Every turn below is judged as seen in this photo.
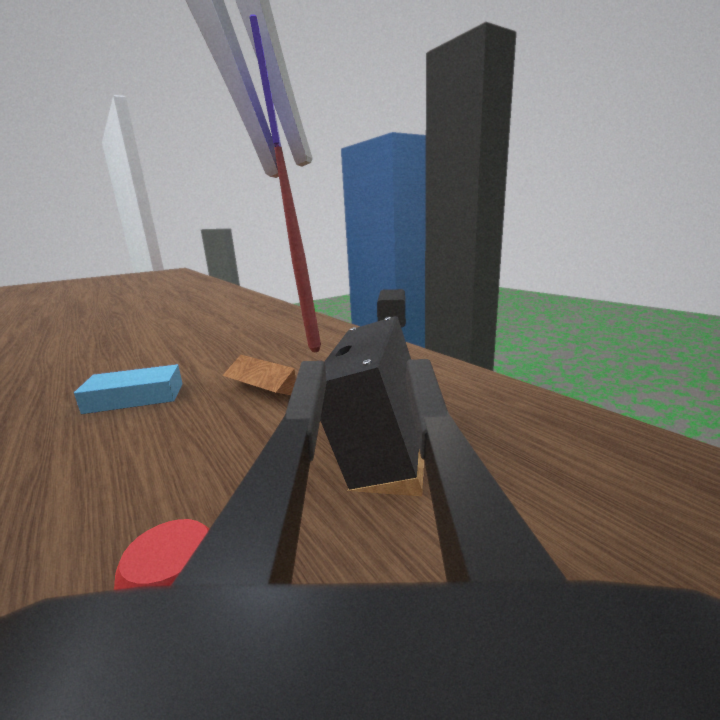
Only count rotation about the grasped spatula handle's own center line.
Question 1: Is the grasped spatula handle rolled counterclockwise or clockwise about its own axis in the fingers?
counterclockwise
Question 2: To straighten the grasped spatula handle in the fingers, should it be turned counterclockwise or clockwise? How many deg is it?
clockwise, 17°
